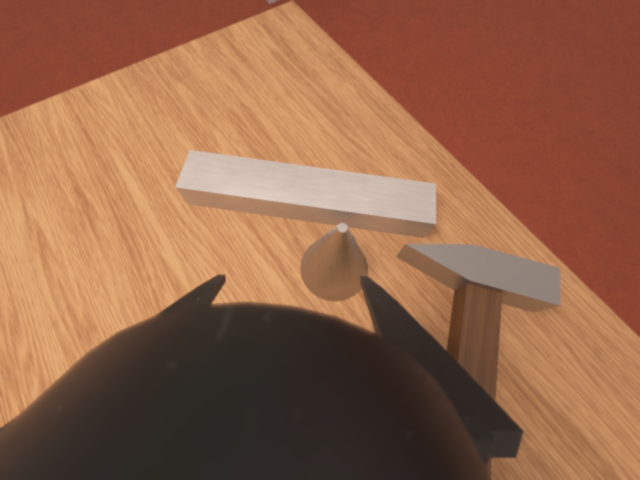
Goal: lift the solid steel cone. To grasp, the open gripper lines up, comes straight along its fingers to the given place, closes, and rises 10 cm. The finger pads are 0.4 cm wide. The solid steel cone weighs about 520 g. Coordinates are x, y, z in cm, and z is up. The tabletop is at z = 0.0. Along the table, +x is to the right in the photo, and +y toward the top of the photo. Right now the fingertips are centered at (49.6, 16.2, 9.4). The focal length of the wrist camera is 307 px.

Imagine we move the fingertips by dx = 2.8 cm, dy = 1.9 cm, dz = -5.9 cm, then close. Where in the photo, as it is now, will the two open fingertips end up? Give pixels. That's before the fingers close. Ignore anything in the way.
(292, 274) and (387, 275)

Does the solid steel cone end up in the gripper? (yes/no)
no
